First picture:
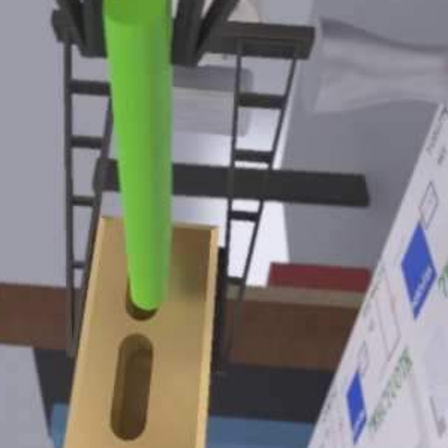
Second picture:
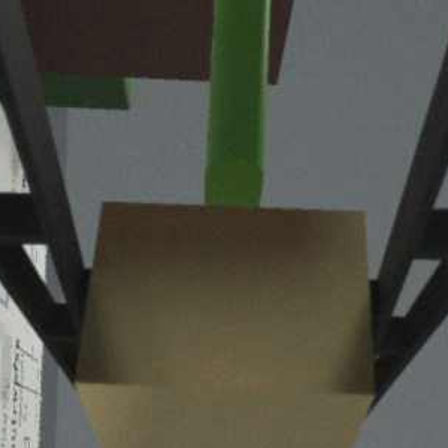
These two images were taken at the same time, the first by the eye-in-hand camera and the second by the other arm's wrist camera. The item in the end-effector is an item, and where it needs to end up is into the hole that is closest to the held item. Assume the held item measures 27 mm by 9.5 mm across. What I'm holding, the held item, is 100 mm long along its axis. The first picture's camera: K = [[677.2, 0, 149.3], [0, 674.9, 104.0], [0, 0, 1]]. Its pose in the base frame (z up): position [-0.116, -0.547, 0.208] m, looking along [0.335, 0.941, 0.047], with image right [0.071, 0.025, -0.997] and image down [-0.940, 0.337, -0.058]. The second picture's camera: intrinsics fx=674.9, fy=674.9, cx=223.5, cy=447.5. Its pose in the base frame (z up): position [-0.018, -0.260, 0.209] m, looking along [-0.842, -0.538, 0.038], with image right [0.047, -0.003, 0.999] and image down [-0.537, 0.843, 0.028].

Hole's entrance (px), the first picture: [145, 273]
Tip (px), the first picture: [151, 262]
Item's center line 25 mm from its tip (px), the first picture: [149, 214]
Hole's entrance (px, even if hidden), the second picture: [244, 272]
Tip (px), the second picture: [232, 206]
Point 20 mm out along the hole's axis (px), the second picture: [248, 181]
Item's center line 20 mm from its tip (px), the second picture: [236, 106]
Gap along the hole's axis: 15 mm
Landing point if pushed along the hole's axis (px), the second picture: [228, 274]
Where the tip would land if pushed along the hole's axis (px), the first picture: [153, 275]
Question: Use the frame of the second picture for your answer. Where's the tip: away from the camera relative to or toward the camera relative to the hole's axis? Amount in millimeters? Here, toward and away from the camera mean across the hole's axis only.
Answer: 0 mm
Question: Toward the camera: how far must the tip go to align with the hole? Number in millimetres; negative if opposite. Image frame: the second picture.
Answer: 0
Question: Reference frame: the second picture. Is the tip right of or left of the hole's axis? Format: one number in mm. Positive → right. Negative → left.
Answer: -3
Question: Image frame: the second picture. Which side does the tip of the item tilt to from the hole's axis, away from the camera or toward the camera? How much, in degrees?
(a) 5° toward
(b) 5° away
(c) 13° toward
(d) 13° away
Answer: d
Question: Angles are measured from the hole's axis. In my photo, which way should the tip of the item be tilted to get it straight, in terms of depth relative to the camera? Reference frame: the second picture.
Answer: Toward the camera
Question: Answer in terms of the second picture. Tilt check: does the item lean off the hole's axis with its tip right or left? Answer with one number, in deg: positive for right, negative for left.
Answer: 0
